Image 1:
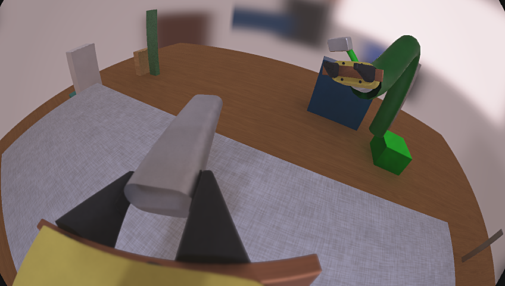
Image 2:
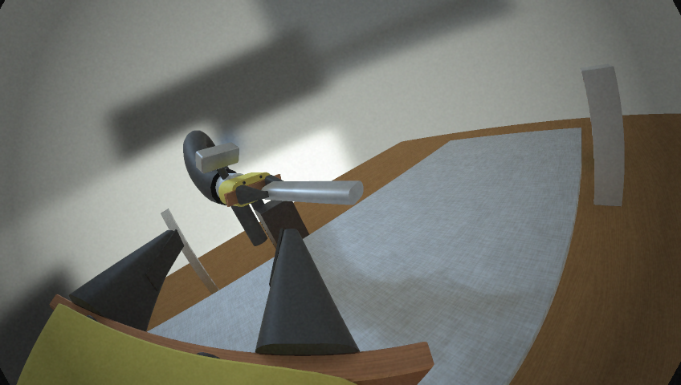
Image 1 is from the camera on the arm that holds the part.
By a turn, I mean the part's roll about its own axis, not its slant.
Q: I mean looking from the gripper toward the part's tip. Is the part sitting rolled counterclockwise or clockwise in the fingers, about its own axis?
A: Clockwise

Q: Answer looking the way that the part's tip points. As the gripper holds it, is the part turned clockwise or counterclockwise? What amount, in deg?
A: Clockwise, 9 degrees
